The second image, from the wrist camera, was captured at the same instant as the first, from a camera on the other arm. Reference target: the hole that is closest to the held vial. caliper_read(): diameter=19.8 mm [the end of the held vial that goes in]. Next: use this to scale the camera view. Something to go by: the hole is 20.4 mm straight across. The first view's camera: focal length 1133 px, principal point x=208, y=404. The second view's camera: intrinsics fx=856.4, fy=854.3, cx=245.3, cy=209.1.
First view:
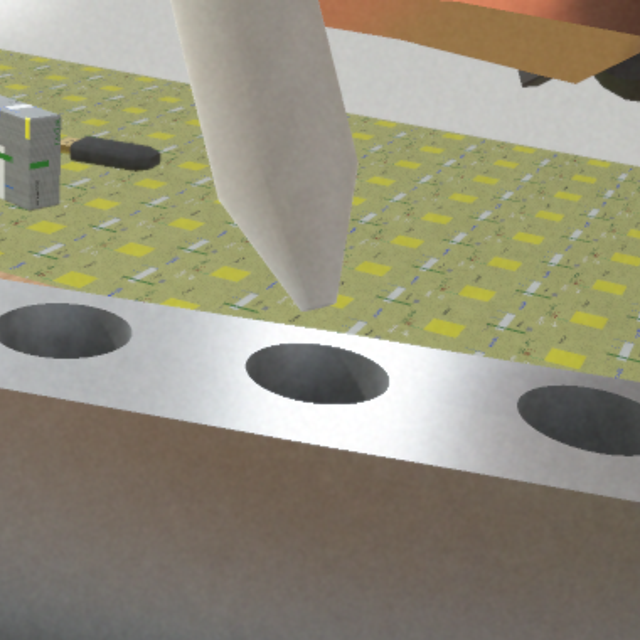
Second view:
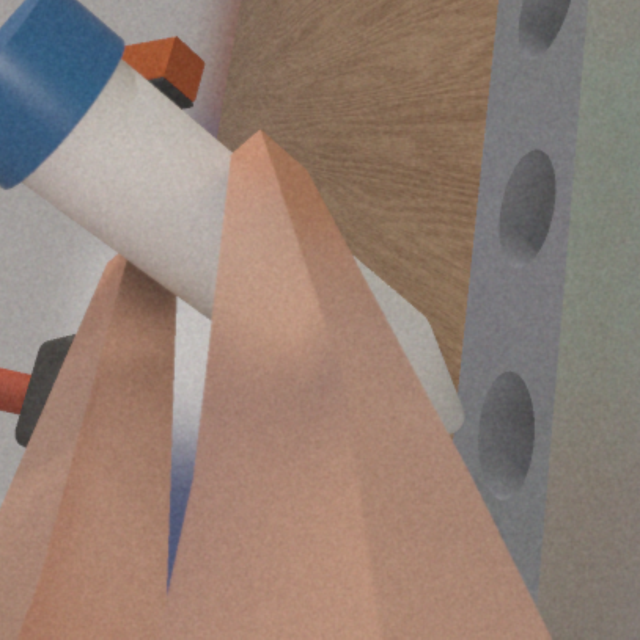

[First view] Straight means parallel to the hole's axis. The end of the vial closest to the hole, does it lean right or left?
It leans right.
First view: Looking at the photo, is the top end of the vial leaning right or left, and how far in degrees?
Left, 21.1°
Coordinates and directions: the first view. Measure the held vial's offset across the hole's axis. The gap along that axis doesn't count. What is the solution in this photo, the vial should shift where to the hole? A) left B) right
B
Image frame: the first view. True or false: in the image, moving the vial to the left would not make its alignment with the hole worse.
False
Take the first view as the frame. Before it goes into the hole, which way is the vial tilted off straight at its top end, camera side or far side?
Far side
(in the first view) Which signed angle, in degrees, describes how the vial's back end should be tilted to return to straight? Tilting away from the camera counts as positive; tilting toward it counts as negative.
-26.0°
